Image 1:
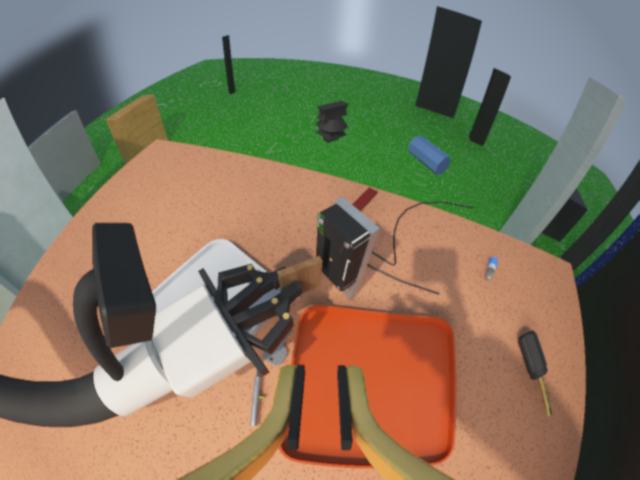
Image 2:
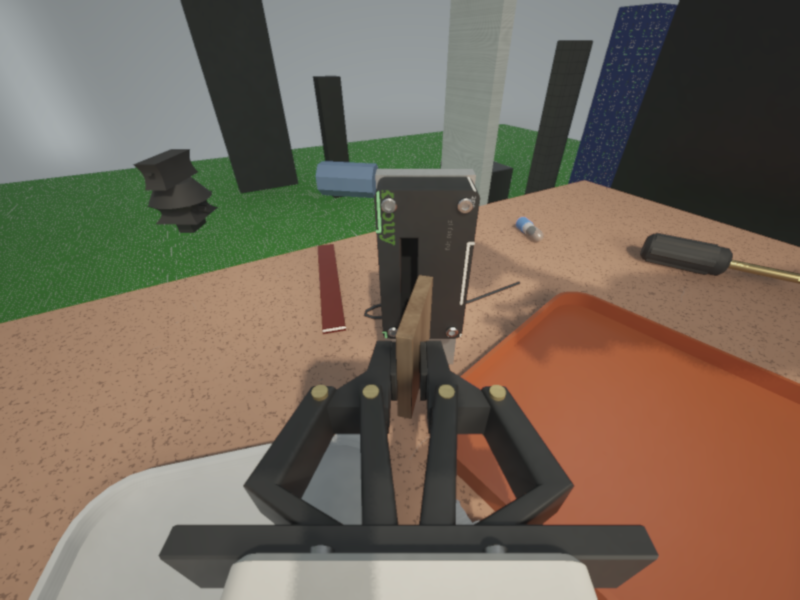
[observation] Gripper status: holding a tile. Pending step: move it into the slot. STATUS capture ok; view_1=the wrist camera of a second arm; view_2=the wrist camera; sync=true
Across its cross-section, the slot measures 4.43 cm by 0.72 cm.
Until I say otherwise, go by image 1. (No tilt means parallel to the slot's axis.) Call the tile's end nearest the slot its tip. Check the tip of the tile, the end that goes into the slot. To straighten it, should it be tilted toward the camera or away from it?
Away from it
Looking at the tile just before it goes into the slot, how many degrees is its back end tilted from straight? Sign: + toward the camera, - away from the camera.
-6°
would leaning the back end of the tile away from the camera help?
no
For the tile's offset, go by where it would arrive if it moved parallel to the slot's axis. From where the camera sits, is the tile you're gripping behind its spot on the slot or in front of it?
Behind
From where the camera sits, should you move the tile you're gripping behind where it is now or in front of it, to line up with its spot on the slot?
In front
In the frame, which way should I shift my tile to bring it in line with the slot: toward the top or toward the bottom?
top
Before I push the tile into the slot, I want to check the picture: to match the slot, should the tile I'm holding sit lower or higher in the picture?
higher
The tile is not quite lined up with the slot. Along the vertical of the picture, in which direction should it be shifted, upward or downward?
Upward
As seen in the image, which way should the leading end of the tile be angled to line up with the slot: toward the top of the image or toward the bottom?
top
